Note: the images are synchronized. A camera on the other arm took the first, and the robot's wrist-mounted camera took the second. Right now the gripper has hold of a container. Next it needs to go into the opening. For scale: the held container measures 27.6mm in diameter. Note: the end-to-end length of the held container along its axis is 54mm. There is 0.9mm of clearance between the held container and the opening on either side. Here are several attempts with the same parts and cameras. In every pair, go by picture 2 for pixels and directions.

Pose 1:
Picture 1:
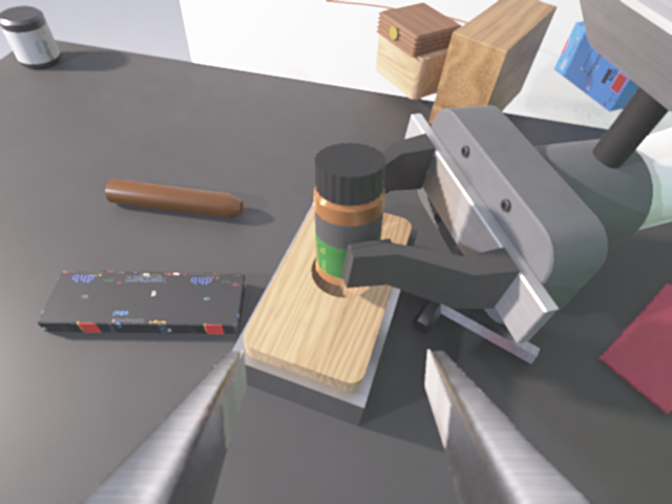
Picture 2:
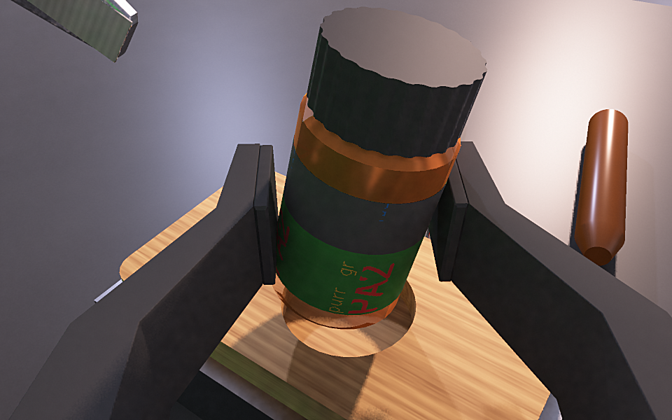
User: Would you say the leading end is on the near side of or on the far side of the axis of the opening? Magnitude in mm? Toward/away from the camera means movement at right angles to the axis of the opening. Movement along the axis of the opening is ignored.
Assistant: Near side, 0.8 mm
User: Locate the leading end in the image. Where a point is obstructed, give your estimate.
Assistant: (333, 282)
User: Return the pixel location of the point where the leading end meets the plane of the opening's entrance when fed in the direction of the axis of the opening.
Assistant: (333, 302)

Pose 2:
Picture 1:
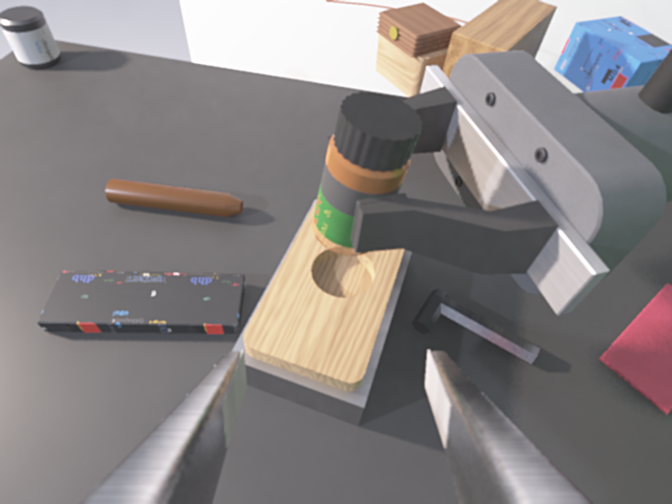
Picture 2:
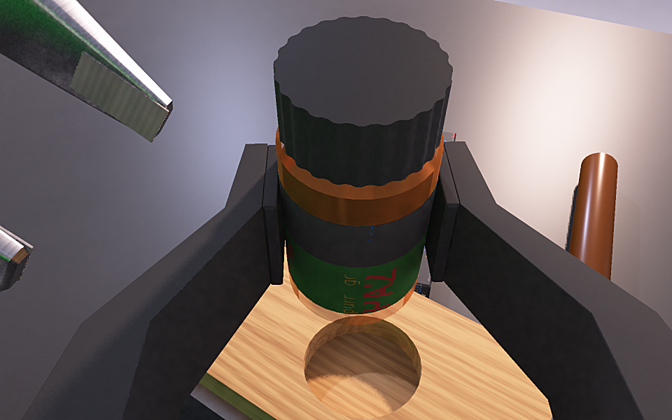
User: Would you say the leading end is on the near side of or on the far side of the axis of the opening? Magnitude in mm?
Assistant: Far side, 2.1 mm
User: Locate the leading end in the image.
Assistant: (352, 272)
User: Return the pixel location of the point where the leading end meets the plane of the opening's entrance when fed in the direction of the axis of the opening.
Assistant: (349, 355)

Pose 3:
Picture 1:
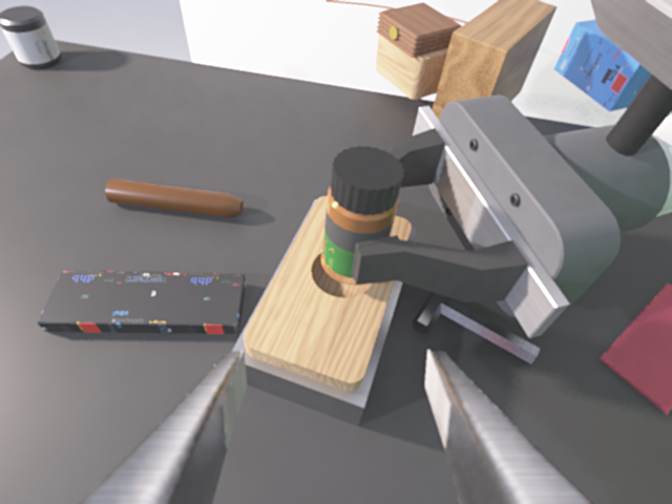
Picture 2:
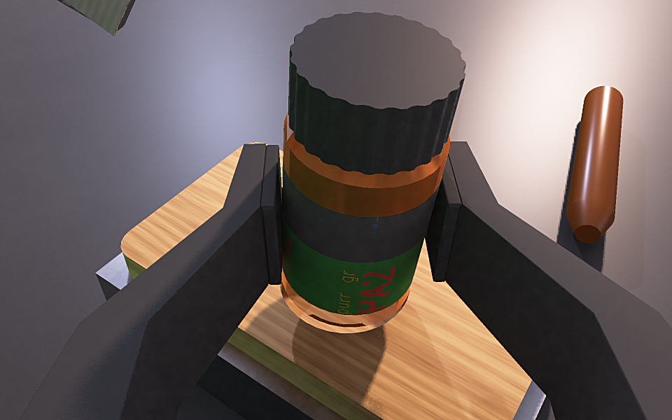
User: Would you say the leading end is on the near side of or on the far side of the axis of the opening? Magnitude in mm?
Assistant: Near side, 3.7 mm
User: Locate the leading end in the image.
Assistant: (345, 277)
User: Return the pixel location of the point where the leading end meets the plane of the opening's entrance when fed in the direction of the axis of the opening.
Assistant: (344, 291)
